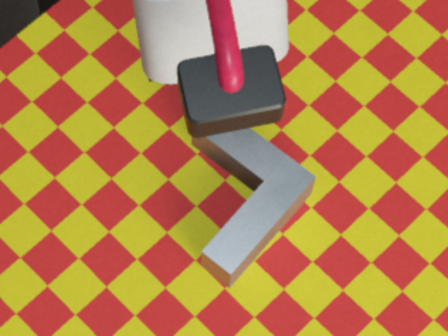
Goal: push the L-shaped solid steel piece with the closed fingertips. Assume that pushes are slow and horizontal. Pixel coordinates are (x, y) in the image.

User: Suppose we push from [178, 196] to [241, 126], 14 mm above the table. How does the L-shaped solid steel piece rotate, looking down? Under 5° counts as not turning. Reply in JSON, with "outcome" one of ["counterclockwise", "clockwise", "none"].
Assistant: {"outcome": "clockwise"}
